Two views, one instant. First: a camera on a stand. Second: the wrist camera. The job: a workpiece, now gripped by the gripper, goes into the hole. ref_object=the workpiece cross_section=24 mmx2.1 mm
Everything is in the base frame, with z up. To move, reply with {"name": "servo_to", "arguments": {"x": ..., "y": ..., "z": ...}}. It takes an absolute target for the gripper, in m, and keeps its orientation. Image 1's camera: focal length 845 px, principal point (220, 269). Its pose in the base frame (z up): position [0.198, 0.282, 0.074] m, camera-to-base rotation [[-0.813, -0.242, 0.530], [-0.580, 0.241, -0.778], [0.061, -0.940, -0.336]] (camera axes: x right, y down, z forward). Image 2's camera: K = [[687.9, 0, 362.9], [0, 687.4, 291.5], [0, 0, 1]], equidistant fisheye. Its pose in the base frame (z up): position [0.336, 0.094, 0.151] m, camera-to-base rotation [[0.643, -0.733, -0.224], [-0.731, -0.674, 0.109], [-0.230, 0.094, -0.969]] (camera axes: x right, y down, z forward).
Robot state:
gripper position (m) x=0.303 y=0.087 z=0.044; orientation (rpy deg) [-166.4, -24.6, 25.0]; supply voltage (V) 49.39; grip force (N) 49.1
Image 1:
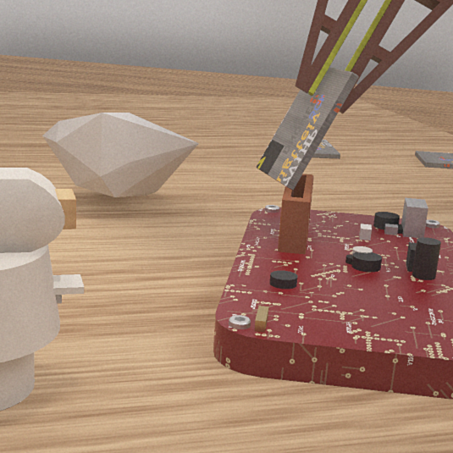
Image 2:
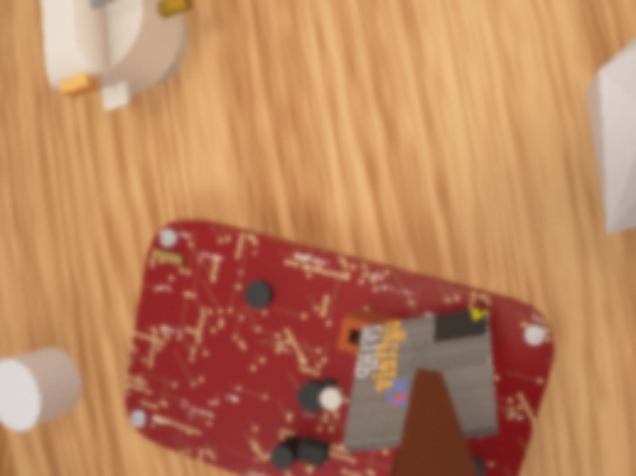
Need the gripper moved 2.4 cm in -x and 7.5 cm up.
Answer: {"name": "servo_to", "arguments": {"x": 0.279, "y": 0.087, "z": 0.119}}
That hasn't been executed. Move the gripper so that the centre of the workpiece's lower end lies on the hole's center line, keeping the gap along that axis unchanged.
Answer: {"name": "servo_to", "arguments": {"x": 0.296, "y": 0.085, "z": 0.044}}
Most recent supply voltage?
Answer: 49.39 V
